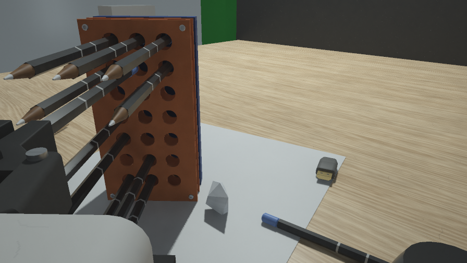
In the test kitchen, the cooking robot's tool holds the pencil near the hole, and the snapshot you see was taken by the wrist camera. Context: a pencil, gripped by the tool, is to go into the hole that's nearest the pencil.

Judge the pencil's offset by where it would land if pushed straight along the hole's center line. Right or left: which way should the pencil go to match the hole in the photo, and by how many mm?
Left, 1.5 mm

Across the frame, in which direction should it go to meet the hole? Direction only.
left

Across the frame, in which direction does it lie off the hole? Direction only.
right

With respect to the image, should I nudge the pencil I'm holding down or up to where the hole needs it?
down

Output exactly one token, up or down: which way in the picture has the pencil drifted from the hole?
up
